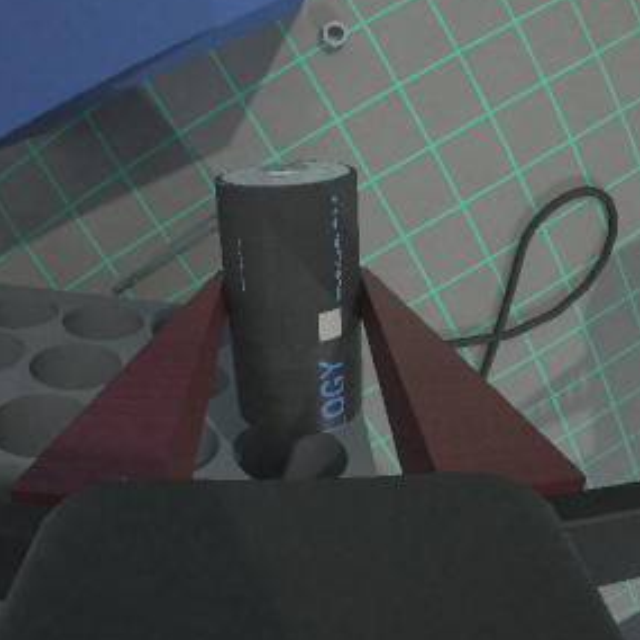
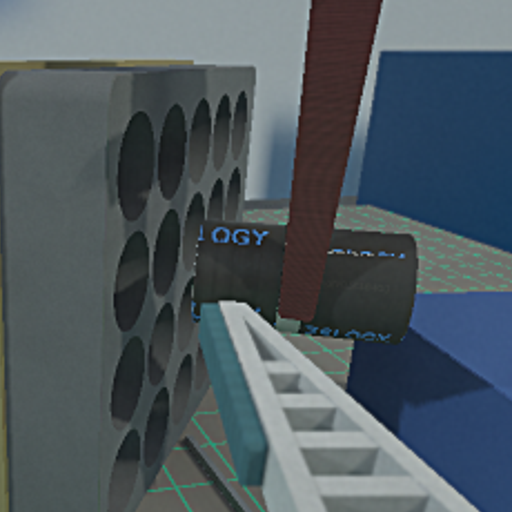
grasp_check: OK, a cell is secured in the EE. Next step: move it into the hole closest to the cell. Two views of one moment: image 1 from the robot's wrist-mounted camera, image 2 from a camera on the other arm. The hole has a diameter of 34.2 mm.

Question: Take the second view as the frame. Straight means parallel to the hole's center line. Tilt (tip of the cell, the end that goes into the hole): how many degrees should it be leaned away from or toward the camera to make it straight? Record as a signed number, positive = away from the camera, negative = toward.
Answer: 9.3°
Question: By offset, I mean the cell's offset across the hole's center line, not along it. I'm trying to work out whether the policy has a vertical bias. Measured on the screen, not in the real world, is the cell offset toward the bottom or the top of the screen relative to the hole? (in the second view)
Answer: Top
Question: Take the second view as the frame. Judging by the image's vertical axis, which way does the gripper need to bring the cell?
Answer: Down
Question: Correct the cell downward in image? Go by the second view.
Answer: Yes
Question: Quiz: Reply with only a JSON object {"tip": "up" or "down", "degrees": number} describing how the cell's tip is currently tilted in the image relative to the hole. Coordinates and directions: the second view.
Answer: {"tip": "down", "degrees": 2.7}
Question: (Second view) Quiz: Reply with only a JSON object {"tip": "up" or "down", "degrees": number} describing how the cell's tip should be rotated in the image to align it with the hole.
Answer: {"tip": "up", "degrees": 2.7}
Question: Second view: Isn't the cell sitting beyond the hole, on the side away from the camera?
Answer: No
